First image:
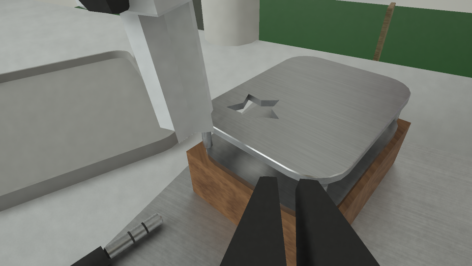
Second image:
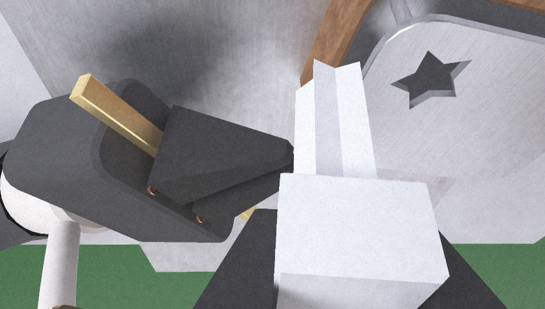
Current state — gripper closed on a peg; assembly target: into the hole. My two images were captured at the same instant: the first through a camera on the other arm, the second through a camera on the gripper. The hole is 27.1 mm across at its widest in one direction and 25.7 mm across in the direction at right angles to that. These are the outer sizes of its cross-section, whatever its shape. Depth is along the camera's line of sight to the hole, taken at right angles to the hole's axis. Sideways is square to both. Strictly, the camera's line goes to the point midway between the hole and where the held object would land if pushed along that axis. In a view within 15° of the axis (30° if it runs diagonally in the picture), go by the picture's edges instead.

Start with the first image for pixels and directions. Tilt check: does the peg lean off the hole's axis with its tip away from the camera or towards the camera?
Away
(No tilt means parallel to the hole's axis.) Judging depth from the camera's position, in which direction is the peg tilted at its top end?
Toward the camera's position
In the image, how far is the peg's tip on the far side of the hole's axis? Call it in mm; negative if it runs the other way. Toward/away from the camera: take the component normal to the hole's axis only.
-26.2
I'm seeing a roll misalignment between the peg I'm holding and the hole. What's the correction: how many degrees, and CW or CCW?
12° CW
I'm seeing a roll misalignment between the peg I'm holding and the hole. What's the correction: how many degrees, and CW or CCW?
12° CW
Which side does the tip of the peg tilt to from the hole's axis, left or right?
Right
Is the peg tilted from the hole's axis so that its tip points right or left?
Right
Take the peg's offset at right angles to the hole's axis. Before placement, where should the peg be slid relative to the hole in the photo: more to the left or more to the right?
It should be slid more to the right.
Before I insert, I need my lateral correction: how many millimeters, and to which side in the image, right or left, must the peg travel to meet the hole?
28.2 mm, right
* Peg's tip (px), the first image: (190, 125)
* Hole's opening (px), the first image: (255, 108)
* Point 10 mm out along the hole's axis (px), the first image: (255, 89)
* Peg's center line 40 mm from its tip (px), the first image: (162, 19)
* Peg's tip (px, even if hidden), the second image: (331, 82)
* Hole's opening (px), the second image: (430, 81)
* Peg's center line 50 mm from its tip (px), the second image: (341, 226)
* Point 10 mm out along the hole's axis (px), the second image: (439, 101)
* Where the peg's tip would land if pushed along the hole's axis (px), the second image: (327, 60)
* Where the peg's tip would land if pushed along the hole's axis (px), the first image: (193, 146)
